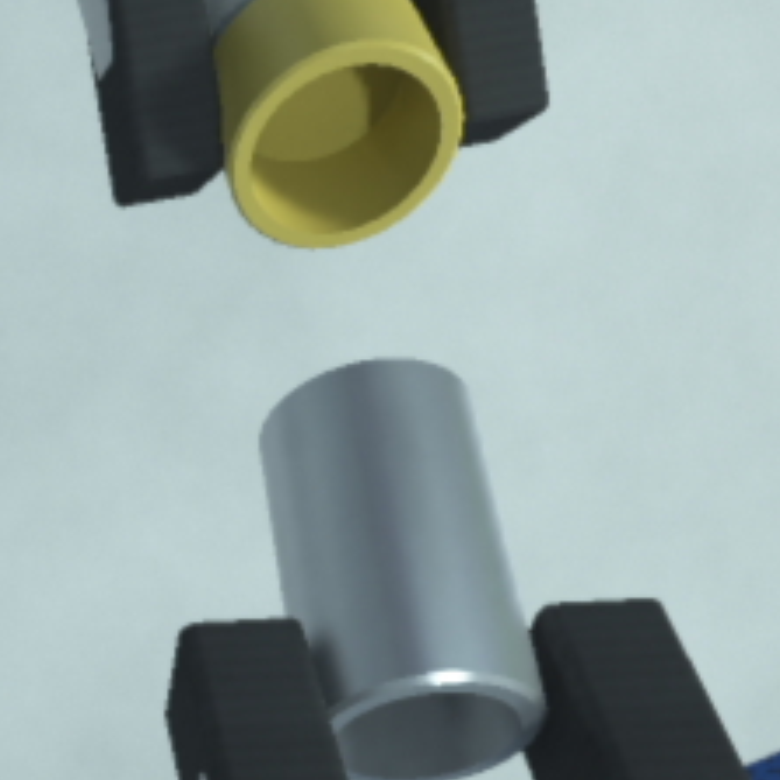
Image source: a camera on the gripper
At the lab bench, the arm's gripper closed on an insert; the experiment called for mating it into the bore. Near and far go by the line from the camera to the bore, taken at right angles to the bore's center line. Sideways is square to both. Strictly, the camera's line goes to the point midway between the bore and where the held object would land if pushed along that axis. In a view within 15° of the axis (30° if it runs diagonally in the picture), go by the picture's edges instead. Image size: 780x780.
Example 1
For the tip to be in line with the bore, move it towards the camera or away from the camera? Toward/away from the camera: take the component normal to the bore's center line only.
Towards
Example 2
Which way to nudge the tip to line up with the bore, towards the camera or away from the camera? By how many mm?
1.5 mm towards
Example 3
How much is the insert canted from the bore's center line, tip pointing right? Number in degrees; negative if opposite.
7.2
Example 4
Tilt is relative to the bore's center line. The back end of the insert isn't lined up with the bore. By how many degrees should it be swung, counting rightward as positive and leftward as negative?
+7.2°
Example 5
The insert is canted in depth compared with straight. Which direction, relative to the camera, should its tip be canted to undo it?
Away from the camera
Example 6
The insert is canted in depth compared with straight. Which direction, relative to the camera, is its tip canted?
Toward the camera
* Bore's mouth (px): (344, 152)
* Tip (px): (364, 428)
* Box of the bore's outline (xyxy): [251, 63, 441, 233]
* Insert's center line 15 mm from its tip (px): (397, 598)
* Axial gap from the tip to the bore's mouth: 30.4 mm
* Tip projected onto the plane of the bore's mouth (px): (279, 200)
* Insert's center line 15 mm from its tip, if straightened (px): (417, 571)
